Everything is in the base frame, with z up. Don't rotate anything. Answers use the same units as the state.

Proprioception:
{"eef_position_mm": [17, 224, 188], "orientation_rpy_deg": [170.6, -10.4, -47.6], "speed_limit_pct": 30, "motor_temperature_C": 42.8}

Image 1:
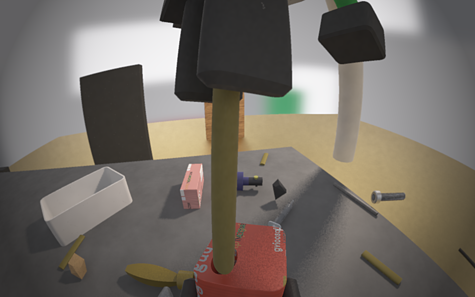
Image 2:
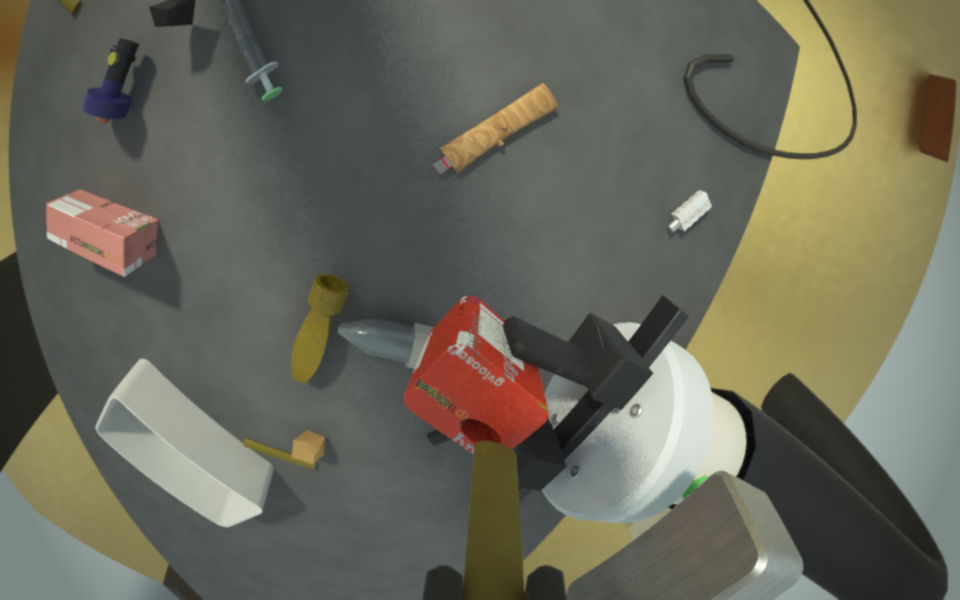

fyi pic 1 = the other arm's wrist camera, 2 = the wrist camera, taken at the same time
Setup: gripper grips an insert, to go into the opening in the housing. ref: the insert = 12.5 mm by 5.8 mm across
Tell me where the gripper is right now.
[17, 224, 188]
